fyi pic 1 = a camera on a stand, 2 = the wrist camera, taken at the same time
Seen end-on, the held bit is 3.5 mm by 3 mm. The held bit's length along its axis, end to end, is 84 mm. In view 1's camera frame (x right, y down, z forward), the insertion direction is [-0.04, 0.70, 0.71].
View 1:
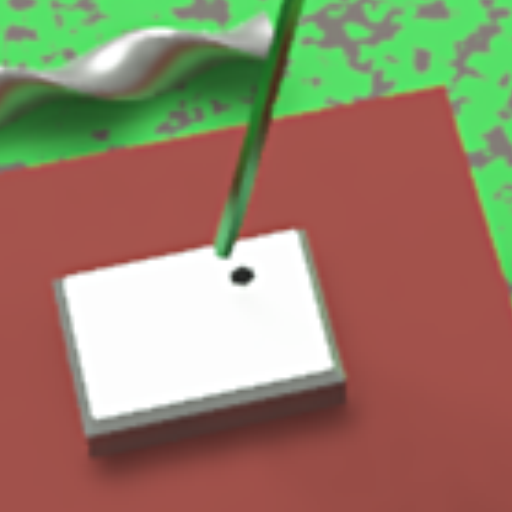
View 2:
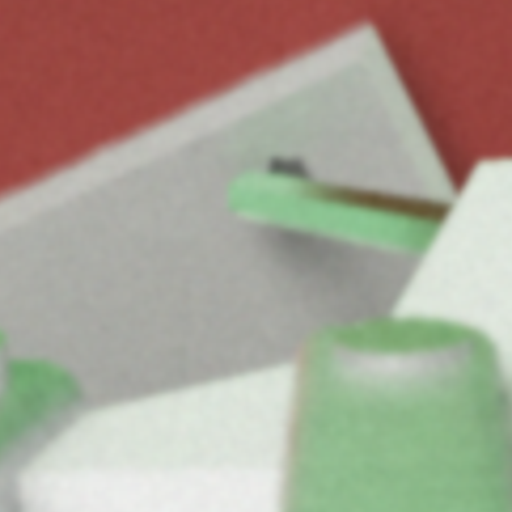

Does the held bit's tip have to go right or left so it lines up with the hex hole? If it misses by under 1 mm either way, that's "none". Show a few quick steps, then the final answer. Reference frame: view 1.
Leading end at (222, 254), hex hole at (242, 275)
Gap along the axis ≈ 3.9 mm
Pushed straight in, it lands at (224, 272)
Its miss has a component of 17.2 px left
Scale that way ≈ 6.97 px/mm
Offset = 17.2 / 6.97 = 2.5 mm
=> right

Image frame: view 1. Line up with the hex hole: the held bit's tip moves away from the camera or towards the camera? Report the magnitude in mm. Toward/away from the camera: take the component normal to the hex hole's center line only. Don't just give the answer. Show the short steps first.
Leading end at (222, 254), hex hole at (242, 275)
Gap along the axis ≈ 3.9 mm
Pushed straight in, it lands at (224, 272)
Its miss has a component of 5.4 px away from the camera
Scale that way ≈ 5.32 px/mm
Offset = 5.4 / 5.32 = 1.0 mm
=> towards, 1.0 mm

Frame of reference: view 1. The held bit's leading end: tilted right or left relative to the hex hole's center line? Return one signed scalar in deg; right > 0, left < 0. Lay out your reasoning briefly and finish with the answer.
Leading end at (222, 254)
30 mm back along its center line: (262, 110)
If it were straight, that would be at (206, 115)
The difference has a component of 56.3 px right
At about 7.24 px/mm, that's 56.3 / 7.24 = 7.8 mm
Its tail end leans asin(7.8 / 30) = 15° that way, so its leading end points left
=> -15

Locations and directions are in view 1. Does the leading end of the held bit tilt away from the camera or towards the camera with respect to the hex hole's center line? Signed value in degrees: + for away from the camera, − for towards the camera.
-1
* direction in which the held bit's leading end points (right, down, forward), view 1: [-0.29, 0.72, 0.63]
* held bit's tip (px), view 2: (249, 195)
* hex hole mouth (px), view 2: (286, 187)
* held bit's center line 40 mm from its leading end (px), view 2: (425, 228)
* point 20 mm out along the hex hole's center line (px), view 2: (294, 237)
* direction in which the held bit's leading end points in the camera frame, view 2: [-0.46, -0.06, 0.88]
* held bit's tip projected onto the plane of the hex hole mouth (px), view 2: (248, 186)

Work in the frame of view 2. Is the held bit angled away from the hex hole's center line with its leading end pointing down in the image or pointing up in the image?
down

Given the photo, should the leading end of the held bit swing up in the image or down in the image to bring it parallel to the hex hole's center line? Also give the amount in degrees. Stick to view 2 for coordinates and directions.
up, 6°
